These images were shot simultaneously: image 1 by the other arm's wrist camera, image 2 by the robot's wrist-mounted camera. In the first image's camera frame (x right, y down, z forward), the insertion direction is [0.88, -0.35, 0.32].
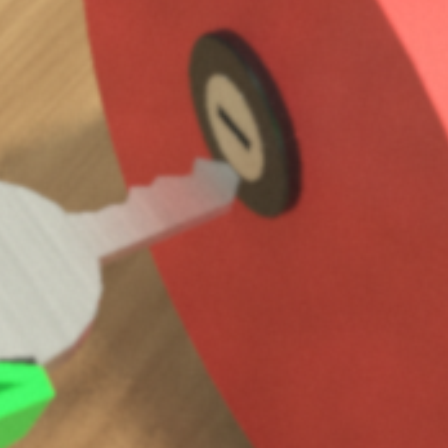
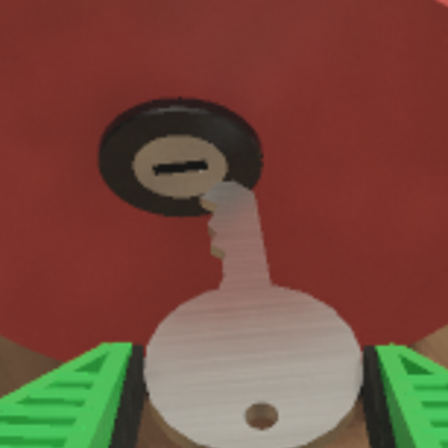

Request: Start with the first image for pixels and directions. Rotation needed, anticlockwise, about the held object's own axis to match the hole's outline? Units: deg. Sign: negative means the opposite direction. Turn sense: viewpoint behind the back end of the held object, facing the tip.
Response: 8
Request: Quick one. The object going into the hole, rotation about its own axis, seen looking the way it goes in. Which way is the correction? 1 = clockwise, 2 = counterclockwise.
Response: 2
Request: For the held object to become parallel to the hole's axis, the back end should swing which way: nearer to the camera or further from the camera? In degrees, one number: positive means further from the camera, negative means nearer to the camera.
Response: 10
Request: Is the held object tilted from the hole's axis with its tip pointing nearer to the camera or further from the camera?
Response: further
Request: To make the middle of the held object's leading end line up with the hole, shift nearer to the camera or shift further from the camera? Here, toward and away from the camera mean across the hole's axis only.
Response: further
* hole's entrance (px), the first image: (234, 127)
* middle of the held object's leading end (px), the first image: (232, 176)
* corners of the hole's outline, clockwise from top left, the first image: (217, 102), (250, 141), (250, 154), (218, 115)
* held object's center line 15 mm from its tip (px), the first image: (127, 218)
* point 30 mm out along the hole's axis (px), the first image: (8, 215)
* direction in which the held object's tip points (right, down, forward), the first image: [0.82, -0.32, 0.48]
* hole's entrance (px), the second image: (180, 167)
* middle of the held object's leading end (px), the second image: (225, 186)
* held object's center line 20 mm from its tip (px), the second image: (240, 286)
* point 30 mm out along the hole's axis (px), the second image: (174, 340)
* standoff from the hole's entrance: 4.0 mm
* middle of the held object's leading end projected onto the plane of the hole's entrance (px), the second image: (225, 165)
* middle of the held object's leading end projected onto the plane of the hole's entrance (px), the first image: (261, 164)
